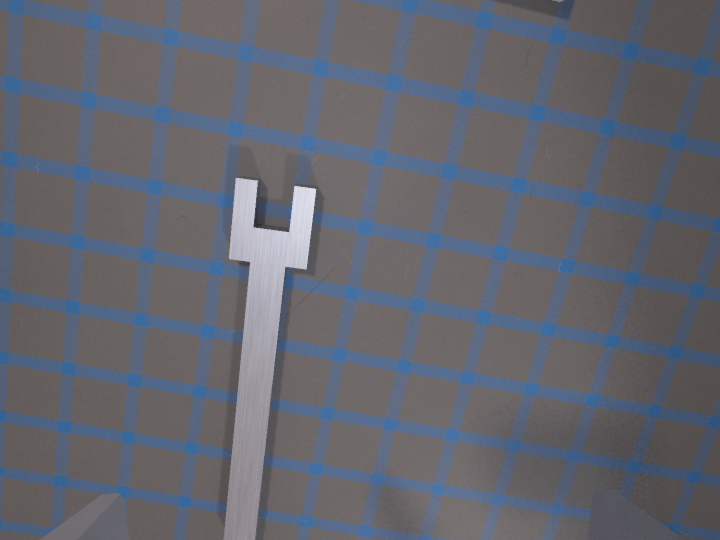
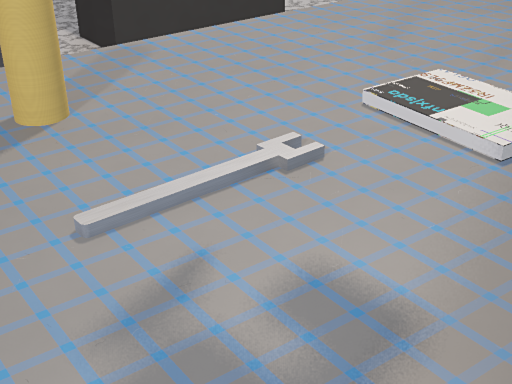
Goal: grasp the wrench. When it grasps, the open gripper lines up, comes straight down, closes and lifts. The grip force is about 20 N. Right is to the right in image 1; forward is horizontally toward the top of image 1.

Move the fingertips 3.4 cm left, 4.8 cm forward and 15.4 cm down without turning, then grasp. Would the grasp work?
No
